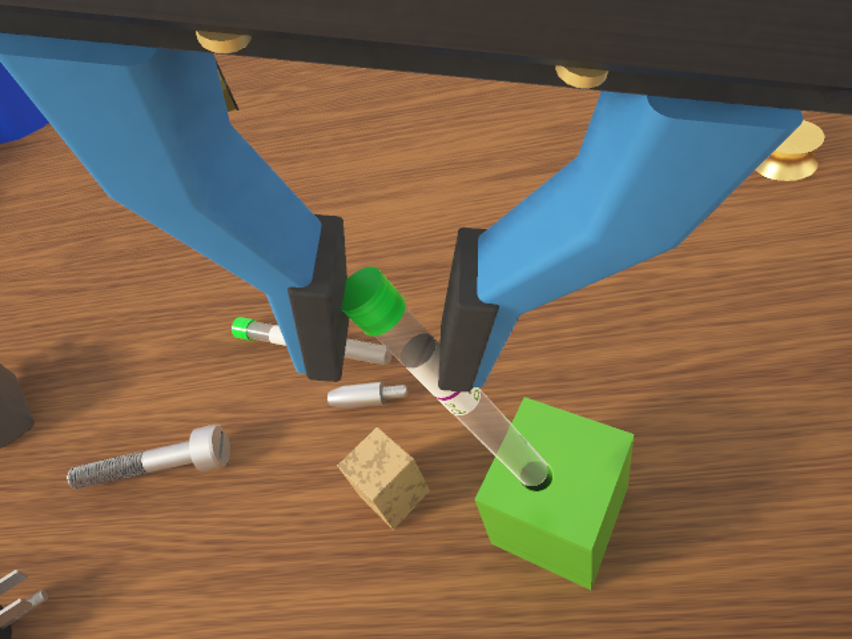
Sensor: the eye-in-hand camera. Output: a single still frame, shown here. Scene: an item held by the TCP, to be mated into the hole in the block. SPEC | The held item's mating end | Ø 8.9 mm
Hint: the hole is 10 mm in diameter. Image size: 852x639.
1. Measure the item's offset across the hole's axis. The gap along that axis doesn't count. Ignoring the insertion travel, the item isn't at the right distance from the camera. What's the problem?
It's too close to the camera.
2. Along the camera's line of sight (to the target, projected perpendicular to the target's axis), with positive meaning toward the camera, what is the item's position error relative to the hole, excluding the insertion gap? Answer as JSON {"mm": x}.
{"mm": 7.7}
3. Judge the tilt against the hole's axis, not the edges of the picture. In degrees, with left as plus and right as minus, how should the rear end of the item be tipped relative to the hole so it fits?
-18.7°
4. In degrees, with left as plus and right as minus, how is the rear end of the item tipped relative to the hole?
+18.7°
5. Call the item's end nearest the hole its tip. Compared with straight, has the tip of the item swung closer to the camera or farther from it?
closer
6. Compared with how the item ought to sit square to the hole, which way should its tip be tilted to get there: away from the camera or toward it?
Away from the camera
